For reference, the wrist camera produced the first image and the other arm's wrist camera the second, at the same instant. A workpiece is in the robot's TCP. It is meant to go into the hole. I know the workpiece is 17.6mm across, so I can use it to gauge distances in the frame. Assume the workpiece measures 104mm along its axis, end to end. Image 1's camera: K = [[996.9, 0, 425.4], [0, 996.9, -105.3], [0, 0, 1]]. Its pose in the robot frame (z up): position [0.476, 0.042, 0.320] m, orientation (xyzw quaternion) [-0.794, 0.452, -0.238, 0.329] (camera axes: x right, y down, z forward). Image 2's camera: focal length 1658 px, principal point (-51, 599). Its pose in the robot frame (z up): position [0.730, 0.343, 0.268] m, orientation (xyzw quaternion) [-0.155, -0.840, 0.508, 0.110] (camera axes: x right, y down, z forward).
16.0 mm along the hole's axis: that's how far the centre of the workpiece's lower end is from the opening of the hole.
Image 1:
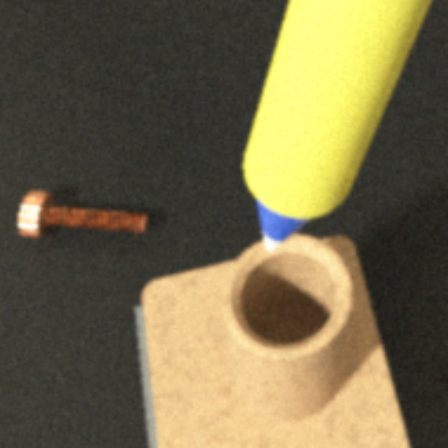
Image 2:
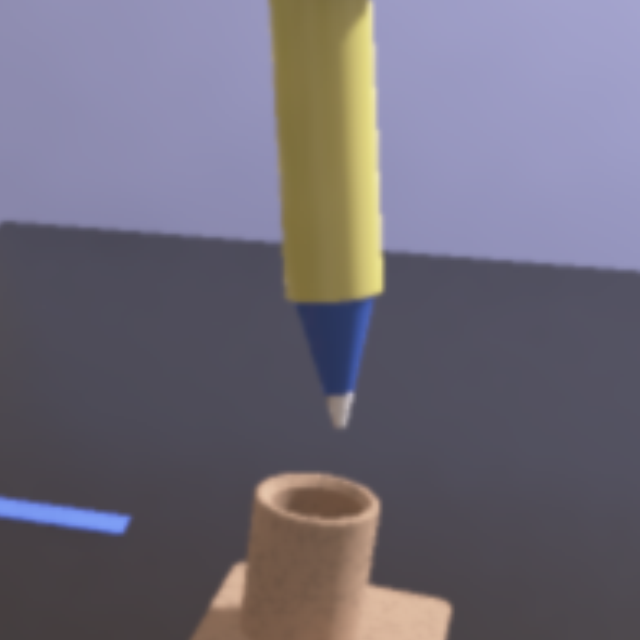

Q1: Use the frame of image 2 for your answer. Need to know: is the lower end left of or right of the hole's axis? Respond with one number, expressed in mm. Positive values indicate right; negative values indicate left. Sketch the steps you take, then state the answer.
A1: Lower end at (340, 425), hole at (317, 497)
Gap along the axis ≈ 16.0 mm
Pushed straight in, it lands at (329, 502)
Its miss has a component of 12.6 px right
Scale that way ≈ 5.21 px/mm
Offset = 12.6 / 5.21 = 2.4 mm
=> 2.4
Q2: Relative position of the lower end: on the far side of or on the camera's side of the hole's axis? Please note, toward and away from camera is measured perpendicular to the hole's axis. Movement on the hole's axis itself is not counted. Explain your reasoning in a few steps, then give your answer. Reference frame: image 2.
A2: Image 2: lower end at (340, 425), hole at (317, 497)
Image 1: lower end at (271, 246), hole at (288, 292)
Let g be the gap along the axis, d the offset away from image 2's camera, and s the offset to the right in image 2
s ≈ 2.4 mm
In image 2 it looks 14.1 mm out along the axis: 0.92 g + 0.39 d = 14.1
In image 1 it looks 7.9 mm out along the axis: 0.44 g - 0.86 d - 0.28 s = 7.9
Solving: g = 16.1 mm, d = -1.7 mm
=> Camera's side
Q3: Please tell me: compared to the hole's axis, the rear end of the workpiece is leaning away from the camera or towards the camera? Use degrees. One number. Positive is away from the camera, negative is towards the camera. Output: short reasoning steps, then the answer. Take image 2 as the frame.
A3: If it were straight, the workpiece would be seen about 70° from end-on
It's seen about 75° from end-on
Its rear end leans 75 - 70 = 5° away from the camera, so its lower end points towards the camera
=> 5
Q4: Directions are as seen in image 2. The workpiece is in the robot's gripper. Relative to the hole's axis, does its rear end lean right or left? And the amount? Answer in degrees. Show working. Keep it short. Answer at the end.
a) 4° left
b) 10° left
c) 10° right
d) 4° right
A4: Lower end at (340, 425)
50 mm back along its center line: (327, 160)
If it were straight, that would be at (378, 163)
The difference has a component of 51.1 px left
At about 5.7 px/mm, that's 51.1 / 5.7 = 9.0 mm
Its rear end leans asin(9.0 / 50) = 10° that way, so its lower end points right
=> b
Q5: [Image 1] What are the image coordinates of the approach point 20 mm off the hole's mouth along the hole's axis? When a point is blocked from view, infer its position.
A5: (287, 238)
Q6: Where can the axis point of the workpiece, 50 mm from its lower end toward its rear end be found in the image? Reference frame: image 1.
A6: (331, 77)
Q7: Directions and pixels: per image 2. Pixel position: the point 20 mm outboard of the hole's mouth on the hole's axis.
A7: (330, 401)
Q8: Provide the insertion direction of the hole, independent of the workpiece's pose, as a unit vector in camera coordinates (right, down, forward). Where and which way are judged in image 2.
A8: [-0.03, 0.89, 0.46]
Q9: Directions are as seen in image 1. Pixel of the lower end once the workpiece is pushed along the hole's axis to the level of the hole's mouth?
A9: (273, 288)
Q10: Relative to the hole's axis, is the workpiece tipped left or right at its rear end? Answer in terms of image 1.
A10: Right
